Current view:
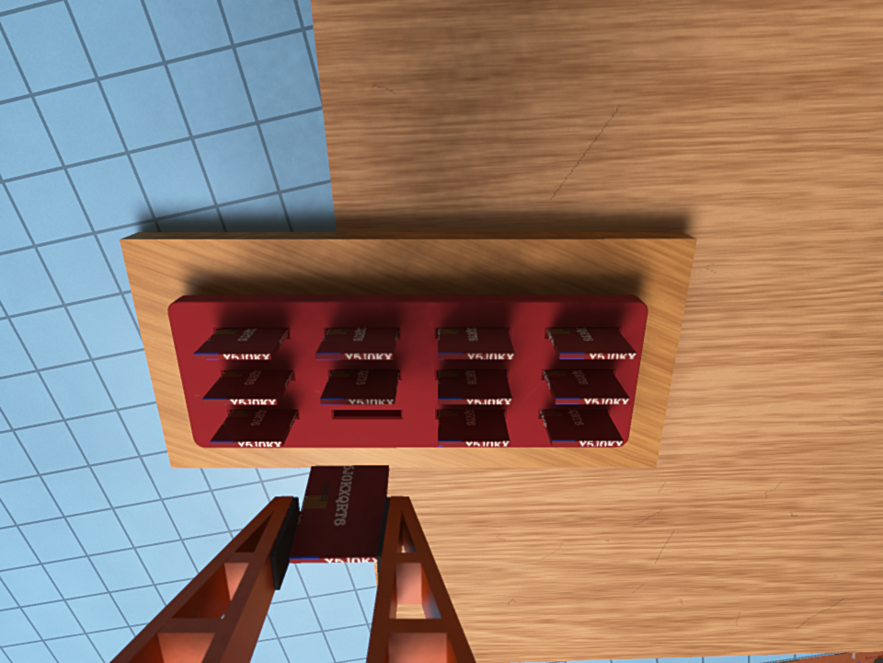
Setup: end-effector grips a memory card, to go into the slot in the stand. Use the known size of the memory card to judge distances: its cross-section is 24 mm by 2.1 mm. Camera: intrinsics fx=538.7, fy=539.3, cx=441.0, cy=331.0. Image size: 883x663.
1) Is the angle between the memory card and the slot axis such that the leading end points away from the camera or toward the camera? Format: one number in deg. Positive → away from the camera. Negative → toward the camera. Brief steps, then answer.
If it were straight, the memory card would be seen about 37° from end-on
It's seen about 48° from end-on
Its tail end leans 48 - 37 = 11° away from the camera, so its leading end points toward the camera
Answer: -11
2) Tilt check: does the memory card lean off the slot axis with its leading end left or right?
left
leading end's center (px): (350, 467)
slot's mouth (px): (367, 414)
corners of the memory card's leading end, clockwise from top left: (311, 465), (389, 464), (389, 469), (312, 470)
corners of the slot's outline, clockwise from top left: (333, 410), (401, 410), (401, 417), (333, 417)
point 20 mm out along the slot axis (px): (359, 445)
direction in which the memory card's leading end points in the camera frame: [-0.02, -0.55, 0.83]
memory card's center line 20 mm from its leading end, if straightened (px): (339, 511)
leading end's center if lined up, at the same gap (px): (354, 467)
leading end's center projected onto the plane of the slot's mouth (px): (364, 413)
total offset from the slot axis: 1.2 mm
